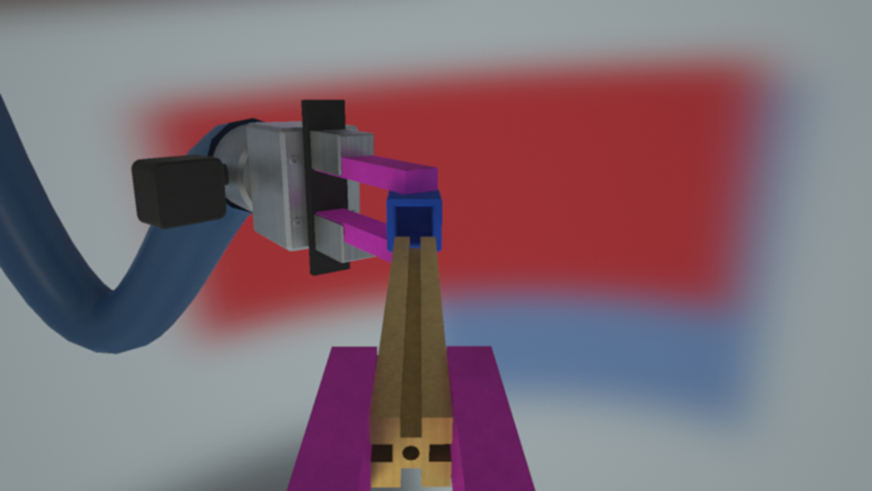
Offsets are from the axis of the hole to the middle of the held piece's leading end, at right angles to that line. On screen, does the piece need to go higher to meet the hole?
Yes

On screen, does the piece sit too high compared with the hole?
No

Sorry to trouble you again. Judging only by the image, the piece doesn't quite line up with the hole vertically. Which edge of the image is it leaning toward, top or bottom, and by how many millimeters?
Bottom, 6 mm

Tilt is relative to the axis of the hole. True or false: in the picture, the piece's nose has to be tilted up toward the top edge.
False

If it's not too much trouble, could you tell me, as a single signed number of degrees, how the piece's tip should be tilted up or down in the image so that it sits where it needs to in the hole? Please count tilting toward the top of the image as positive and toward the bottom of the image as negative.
-2.0°

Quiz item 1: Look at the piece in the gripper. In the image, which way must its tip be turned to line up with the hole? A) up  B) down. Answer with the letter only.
B
